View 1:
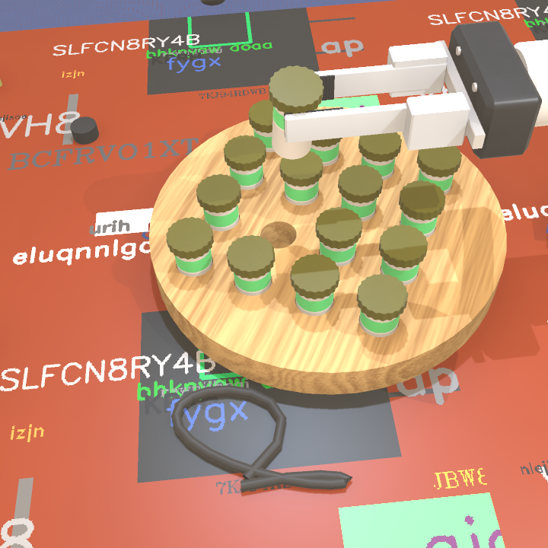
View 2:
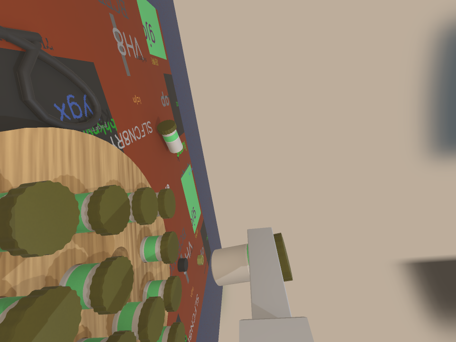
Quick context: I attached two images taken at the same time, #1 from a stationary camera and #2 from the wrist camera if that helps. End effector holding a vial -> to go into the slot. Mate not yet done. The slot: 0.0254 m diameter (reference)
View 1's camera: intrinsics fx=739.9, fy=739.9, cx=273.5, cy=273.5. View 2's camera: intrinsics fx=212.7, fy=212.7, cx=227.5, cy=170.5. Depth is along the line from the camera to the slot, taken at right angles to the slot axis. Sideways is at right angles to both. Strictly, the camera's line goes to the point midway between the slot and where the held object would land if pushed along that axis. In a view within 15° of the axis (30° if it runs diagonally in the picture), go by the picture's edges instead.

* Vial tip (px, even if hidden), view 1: (291,144)
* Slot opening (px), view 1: (278,234)
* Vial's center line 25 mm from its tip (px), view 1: (293,117)
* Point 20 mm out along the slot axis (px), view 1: (277,215)
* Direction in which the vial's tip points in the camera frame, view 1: [-0.03, 0.49, 0.87]
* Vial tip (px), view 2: (216,267)
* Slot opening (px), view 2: (119,263)
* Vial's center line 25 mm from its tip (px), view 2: (249,261)
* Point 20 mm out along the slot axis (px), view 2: (143,261)
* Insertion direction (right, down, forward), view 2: [-0.99, 0.11, 0.10]
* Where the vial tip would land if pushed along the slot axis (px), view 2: (113,274)
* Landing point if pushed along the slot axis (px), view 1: (293,232)
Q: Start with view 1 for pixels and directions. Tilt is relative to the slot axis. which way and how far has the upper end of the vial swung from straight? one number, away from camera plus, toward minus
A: -9°
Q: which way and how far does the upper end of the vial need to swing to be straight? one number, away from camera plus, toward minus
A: +9°
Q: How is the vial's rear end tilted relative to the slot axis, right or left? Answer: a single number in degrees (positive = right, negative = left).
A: 3
